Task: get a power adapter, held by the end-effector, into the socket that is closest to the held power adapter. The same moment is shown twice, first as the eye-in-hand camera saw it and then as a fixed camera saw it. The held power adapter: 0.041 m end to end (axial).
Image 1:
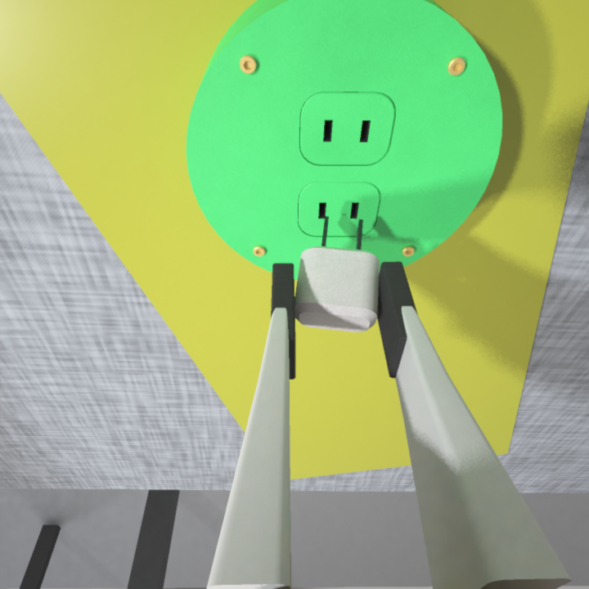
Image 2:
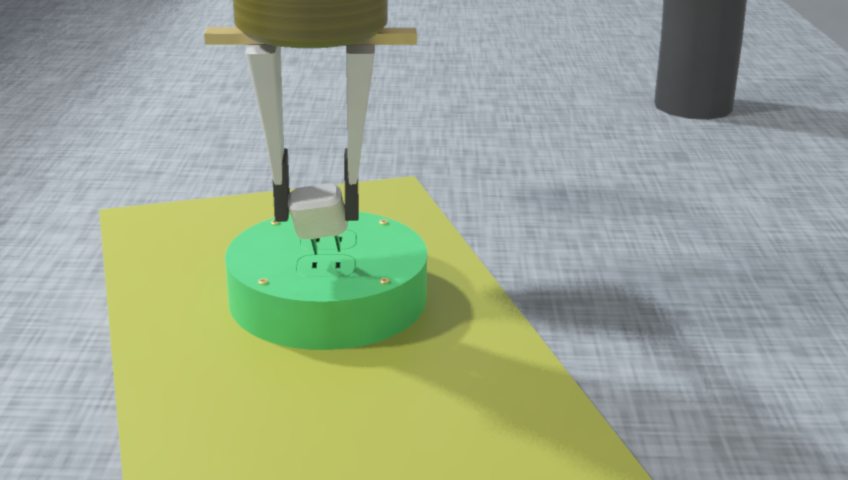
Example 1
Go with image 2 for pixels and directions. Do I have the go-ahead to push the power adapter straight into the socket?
No. Tilt the power adapter's tail end 9° right and 18° away from the camera, pivoting on its tip. Shift the power adapter 1 mm left and 1 mm towards the camera. Then slide it straight in.
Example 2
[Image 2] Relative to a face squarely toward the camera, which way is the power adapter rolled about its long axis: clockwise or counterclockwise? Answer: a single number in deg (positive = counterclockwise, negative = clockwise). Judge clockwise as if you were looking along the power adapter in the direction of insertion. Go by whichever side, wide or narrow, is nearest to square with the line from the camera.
-10
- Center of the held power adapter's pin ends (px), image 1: (343, 222)
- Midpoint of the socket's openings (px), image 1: (338, 210)
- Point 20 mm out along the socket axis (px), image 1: (343, 242)
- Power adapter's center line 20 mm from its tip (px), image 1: (339, 267)
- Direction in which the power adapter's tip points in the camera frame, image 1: [0.13, -0.88, 0.45]
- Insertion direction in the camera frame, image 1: [-0.02, -0.71, 0.71]
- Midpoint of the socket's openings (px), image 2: (326, 265)
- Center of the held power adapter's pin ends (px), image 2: (327, 250)
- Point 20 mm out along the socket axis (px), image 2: (325, 232)
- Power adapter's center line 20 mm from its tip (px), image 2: (321, 223)
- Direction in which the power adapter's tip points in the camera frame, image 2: [0.11, 0.70, 0.70]
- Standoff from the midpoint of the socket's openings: 9 mm
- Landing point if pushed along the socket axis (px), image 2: (328, 264)
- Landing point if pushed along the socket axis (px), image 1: (341, 209)
